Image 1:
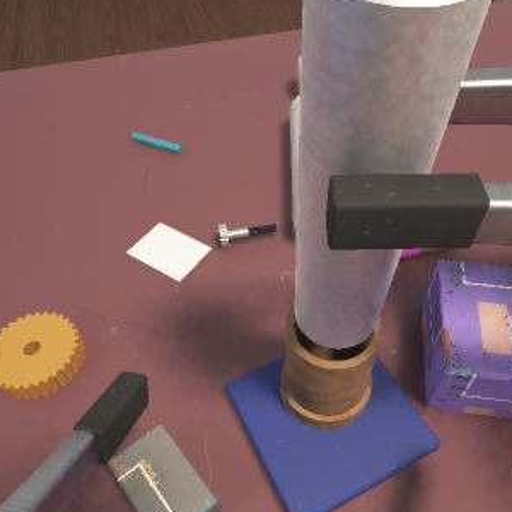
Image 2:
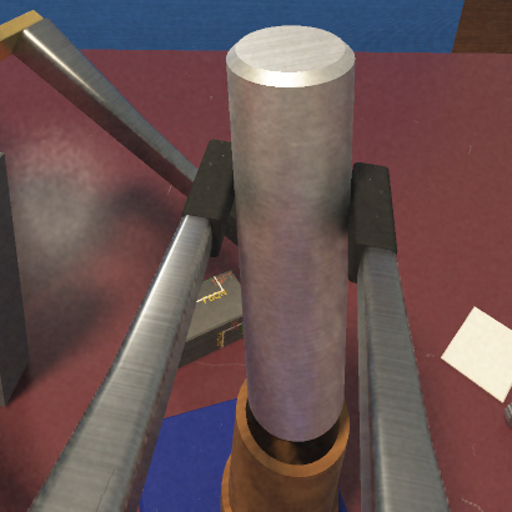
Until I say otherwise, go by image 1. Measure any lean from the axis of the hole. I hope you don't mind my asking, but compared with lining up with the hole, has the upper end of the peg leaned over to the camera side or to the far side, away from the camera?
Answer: Camera side
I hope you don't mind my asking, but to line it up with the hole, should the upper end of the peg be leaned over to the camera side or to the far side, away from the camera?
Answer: Far side
